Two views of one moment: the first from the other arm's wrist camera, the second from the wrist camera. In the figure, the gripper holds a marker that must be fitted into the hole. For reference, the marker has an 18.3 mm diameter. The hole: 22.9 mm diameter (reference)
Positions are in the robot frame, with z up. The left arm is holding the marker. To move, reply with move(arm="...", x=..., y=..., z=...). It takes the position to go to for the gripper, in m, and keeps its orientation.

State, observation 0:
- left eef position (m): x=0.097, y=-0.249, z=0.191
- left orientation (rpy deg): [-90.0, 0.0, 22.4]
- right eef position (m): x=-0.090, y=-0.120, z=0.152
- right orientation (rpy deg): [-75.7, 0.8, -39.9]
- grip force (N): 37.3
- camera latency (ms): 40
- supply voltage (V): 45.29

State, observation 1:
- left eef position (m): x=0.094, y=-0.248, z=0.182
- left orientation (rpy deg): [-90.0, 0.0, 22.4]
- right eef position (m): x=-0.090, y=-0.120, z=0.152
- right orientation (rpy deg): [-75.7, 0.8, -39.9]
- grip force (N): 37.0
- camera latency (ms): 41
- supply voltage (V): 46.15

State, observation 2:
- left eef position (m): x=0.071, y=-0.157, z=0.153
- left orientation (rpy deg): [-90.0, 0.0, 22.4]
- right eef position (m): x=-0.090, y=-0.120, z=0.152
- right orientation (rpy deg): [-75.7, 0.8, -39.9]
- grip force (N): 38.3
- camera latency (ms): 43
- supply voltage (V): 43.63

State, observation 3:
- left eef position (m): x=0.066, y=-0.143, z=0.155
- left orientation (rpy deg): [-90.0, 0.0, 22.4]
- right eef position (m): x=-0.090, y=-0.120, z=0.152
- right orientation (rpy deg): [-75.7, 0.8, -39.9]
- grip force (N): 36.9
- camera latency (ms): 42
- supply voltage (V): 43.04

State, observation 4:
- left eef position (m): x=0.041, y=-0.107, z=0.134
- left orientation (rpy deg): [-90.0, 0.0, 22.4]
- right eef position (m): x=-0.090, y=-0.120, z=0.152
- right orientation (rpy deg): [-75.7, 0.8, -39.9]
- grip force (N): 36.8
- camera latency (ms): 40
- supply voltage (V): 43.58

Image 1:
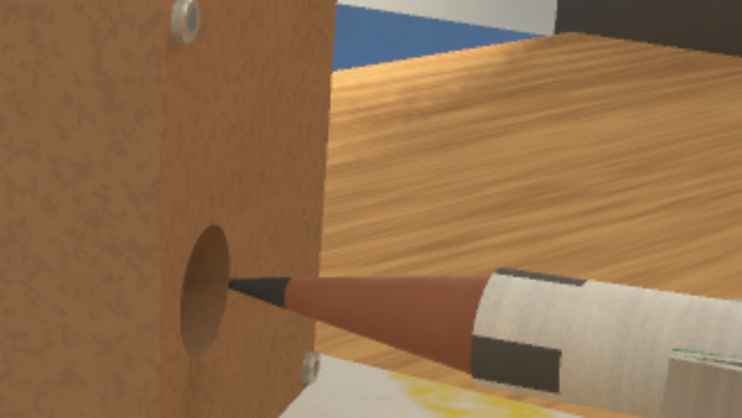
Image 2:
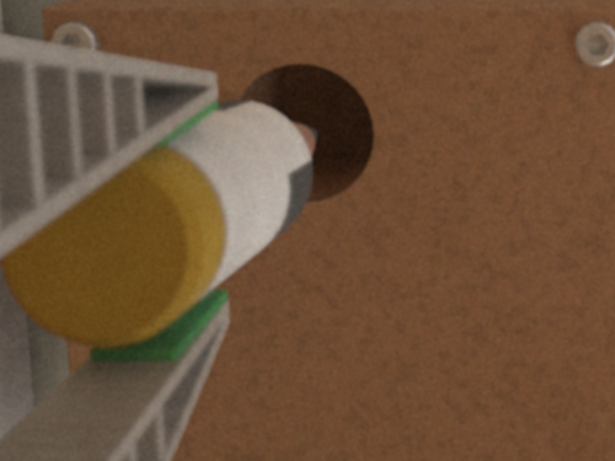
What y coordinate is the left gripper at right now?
-0.107 m
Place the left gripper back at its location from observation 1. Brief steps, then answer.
Now at x=0.041, y=-0.107, z=0.134
Move by x=0.053, y=-0.141, z=0.048
x: 0.041 + 0.053 = 0.094
y: -0.107 - 0.141 = -0.248
z: 0.134 + 0.048 = 0.182
Final answer: move(arm="left", x=0.094, y=-0.248, z=0.182)
